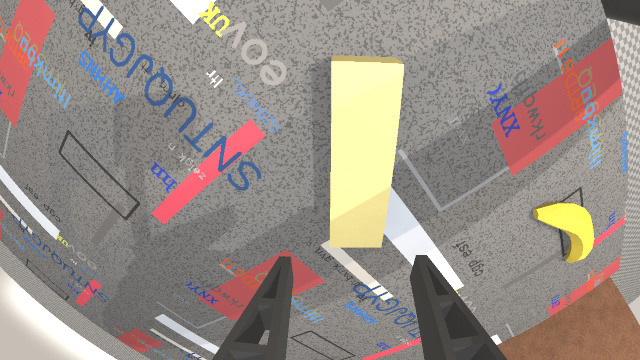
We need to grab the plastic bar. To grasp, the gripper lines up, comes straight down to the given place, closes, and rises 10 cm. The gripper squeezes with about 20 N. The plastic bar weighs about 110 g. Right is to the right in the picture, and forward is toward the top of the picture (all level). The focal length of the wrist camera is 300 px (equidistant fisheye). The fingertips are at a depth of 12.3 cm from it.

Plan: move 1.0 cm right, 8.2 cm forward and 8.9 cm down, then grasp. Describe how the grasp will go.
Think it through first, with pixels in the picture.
Open fingertips: [321, 38] and [411, 41]
Their height above the table: 0.8 cm
Way in: clear.
Between the pads: nothing. They close 0.4 cm to the side of it.
Answer: The fingers miss it, and close on air.

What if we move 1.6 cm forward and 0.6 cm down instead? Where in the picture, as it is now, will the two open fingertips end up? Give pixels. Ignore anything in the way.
[291, 231] and [416, 230]

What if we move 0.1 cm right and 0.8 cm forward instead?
[293, 255] and [418, 253]

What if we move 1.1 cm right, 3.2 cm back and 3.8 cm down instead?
[319, 256] and [406, 255]

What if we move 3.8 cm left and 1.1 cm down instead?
[214, 246] and [324, 250]

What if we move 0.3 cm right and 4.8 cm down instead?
[306, 201] and [400, 201]

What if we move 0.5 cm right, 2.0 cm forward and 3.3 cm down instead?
[307, 186] and [415, 186]

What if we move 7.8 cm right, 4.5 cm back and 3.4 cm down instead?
[426, 273] and [496, 267]
